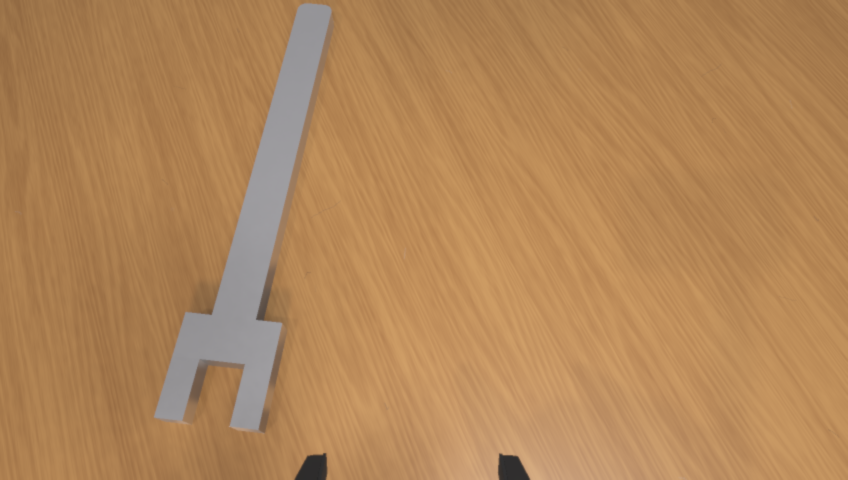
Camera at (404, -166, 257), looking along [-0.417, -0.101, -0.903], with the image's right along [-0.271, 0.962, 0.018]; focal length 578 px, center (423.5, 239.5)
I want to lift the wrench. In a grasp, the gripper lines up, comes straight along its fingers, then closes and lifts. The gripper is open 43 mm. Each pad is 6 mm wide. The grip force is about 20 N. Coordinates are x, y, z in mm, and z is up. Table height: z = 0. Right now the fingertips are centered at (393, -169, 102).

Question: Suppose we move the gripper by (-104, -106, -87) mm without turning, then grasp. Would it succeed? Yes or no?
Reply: No

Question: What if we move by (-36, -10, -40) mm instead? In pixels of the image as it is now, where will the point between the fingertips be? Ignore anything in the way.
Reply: (415, 356)

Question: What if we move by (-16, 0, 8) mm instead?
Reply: (431, 393)
